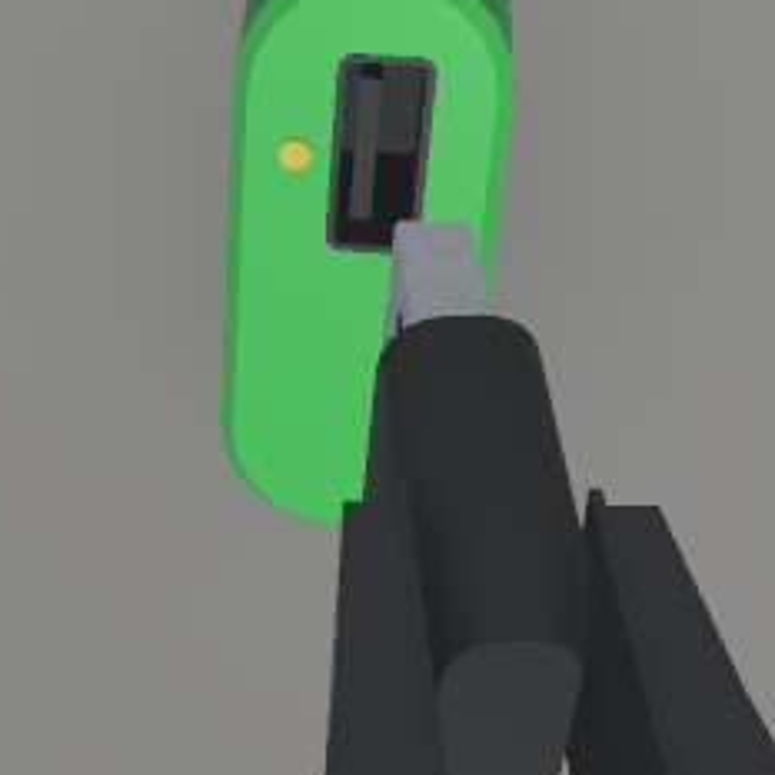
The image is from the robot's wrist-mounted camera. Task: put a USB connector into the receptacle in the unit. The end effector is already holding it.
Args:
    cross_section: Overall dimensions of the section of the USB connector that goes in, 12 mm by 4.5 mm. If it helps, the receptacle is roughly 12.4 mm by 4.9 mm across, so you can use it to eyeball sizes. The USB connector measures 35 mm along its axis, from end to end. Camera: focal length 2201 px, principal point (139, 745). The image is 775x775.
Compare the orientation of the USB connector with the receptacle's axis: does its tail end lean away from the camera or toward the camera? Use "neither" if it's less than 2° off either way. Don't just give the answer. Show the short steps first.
If it were straight, the USB connector would be seen about 32° from end-on
It's seen about 38° from end-on
Its tail end leans 38 - 32 = 6° away from the camera, so its tip points toward the camera
Answer: away
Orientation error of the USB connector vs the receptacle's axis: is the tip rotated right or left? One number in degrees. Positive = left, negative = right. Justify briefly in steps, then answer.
Tip at (422, 301)
30 mm back along its center line: (488, 662)
If it were straight, that would be at (412, 623)
The difference has a component of 79.1 px right
At about 19.73 px/mm, that's 79.1 / 19.73 = 4.0 mm
Its tail end leans asin(4.0 / 30) = 8° that way, so its tip points left
Answer: 8
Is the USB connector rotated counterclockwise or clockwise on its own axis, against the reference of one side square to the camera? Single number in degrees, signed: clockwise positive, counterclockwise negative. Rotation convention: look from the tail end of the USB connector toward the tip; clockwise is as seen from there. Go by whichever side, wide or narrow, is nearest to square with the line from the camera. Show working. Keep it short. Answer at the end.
Across its tip, its midline runs from (385, 302) to (460, 301)
Square to the camera, that would run from (386, 309) to (459, 294)
So it's rolled about 14° clockwise
Answer: 14
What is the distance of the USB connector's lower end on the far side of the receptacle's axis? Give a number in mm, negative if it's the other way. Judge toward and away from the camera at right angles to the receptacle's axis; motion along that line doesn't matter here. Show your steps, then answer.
Tip at (422, 301), receptacle at (379, 157)
Gap along the axis ≈ 9.2 mm
Pushed straight in, it lands at (425, 222)
Its miss has a component of 64.6 px away from the camera
Scale that way ≈ 14.28 px/mm
Offset = 64.6 / 14.28 = 4.5 mm
Answer: 4.5
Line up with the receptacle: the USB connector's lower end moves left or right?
left
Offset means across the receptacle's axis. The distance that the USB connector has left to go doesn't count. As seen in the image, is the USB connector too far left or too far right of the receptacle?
Too far right
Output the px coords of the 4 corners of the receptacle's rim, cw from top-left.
(346, 61), (428, 66), (410, 247), (333, 242)
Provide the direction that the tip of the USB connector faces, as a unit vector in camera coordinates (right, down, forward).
[-0.03, -0.75, 0.66]
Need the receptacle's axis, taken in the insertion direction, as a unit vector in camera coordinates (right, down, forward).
[0.11, -0.69, 0.72]
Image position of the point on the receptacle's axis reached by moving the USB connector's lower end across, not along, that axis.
(374, 234)
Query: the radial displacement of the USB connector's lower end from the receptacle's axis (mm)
5.5 mm
